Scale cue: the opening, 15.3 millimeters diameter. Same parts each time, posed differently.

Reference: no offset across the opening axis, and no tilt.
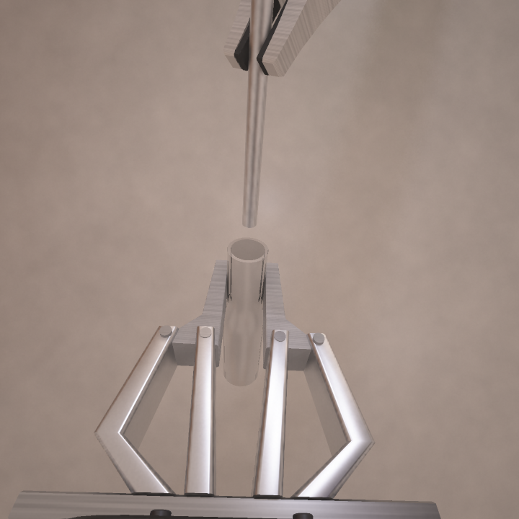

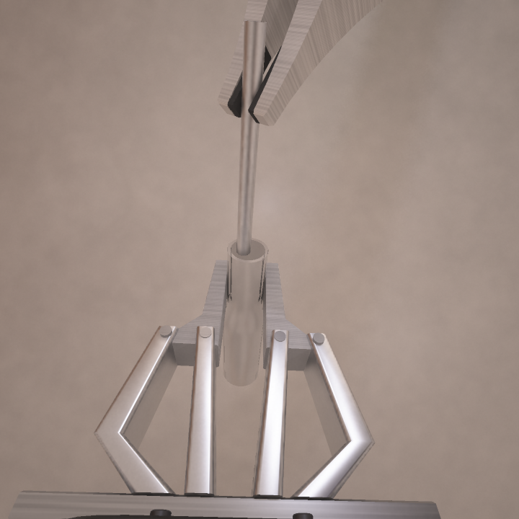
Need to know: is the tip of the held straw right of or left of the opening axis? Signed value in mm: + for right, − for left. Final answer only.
-2.0

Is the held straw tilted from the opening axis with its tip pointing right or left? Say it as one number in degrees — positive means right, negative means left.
0
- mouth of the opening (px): (247,249)
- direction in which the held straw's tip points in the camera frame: [-0.08, 0.77, 0.63]

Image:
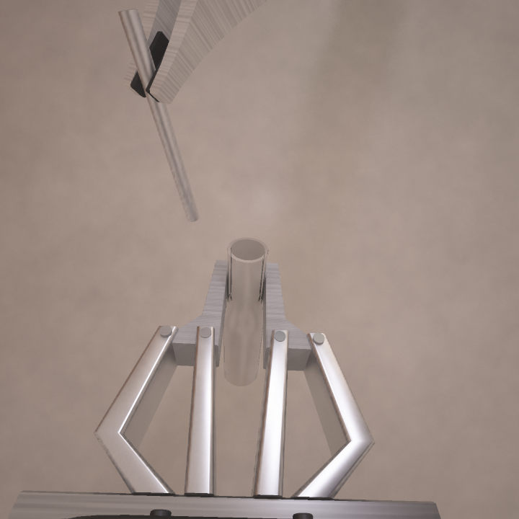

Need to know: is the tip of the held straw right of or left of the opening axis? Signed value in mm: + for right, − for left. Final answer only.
-25.0

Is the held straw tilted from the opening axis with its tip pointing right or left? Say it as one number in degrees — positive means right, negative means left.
11
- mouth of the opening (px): (247,249)
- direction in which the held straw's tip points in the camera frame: [0.11, 0.73, 0.68]

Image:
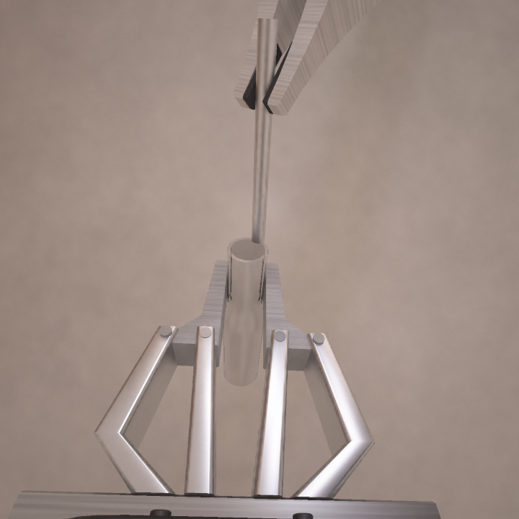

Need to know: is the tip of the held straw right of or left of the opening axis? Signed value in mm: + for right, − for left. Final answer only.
4.3

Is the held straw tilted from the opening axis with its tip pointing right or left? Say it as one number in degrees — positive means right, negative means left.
2
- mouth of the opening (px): (247,249)
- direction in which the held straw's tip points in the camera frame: [-0.04, 0.78, 0.62]

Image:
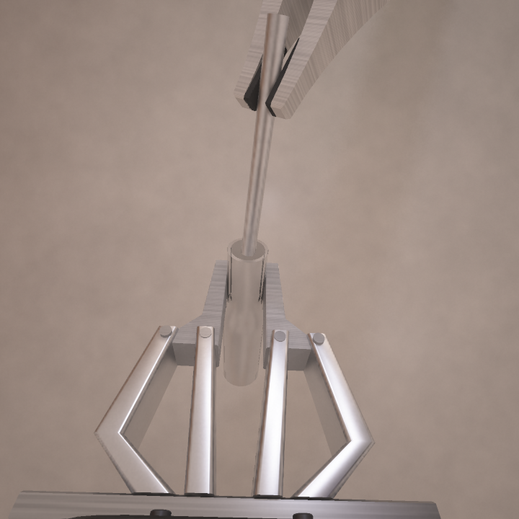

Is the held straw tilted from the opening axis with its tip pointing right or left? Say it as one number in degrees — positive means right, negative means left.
-3
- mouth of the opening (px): (247,249)
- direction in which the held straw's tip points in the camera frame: [-0.13, 0.81, 0.57]

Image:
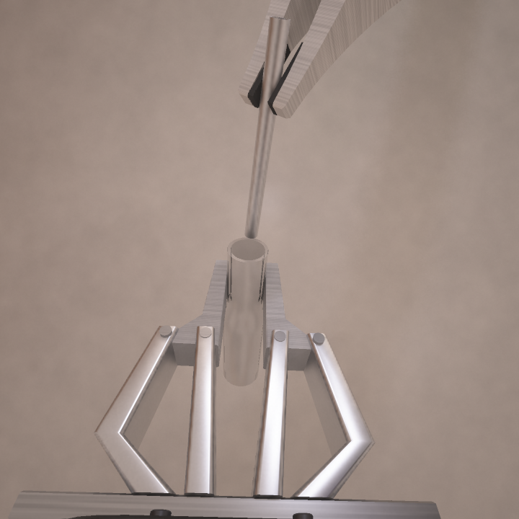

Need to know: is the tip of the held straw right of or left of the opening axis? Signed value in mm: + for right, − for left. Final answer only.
1.0

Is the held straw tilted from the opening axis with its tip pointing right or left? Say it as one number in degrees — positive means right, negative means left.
-3
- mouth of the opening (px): (247,249)
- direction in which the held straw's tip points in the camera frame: [-0.13, 0.73, 0.67]

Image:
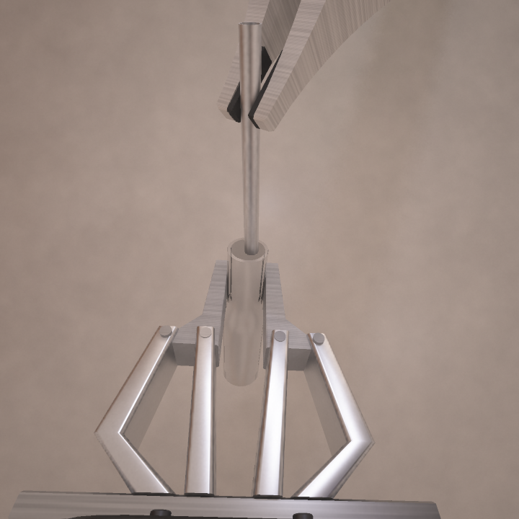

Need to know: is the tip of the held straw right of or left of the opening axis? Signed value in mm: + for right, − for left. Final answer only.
1.6

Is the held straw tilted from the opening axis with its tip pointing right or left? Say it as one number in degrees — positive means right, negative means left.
3
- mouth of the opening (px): (247,249)
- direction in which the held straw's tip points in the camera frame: [-0.01, 0.73, 0.69]

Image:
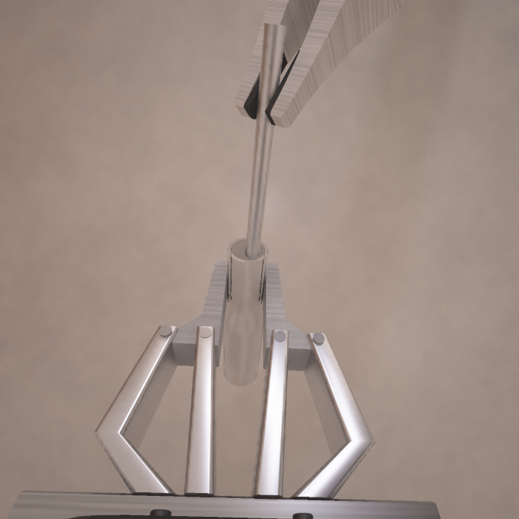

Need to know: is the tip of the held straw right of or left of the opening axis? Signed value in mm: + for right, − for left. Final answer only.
1.9

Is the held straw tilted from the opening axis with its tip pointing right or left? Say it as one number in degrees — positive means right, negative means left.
-1
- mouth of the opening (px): (247,249)
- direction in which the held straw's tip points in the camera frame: [-0.10, 0.79, 0.60]
